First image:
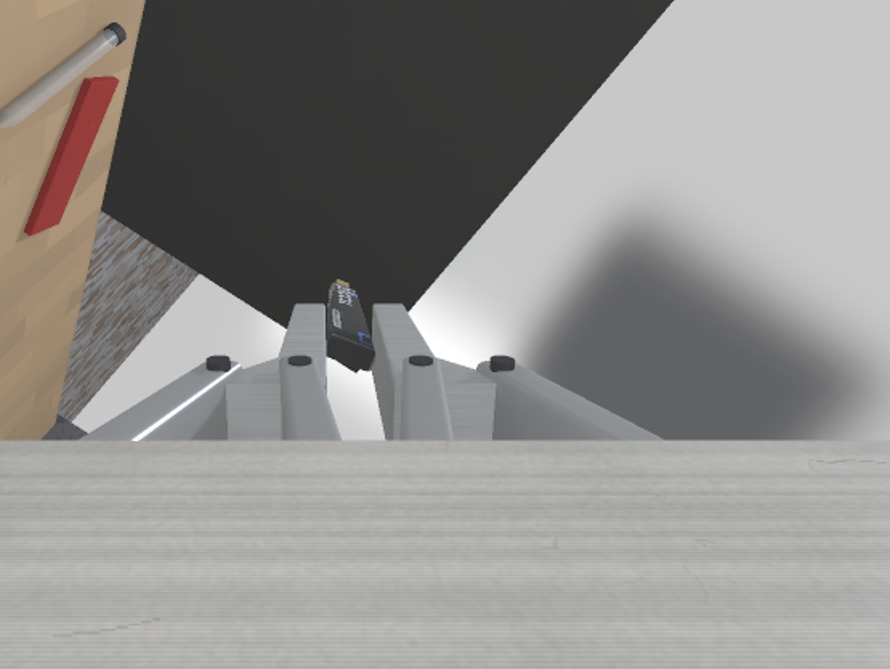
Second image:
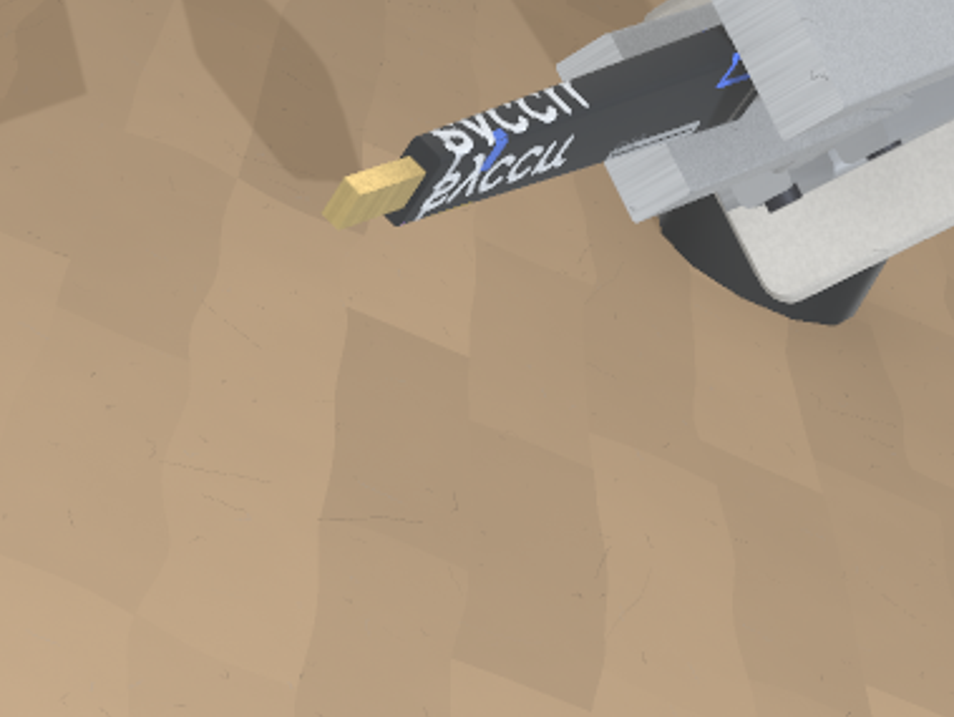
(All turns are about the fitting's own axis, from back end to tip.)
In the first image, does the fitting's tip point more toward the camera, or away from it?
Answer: away

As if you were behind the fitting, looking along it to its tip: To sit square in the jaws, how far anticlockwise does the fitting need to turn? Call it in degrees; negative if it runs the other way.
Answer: +21

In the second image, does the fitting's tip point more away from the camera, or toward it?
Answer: toward

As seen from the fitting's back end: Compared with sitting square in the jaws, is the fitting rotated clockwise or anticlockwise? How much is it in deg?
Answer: clockwise, 21°
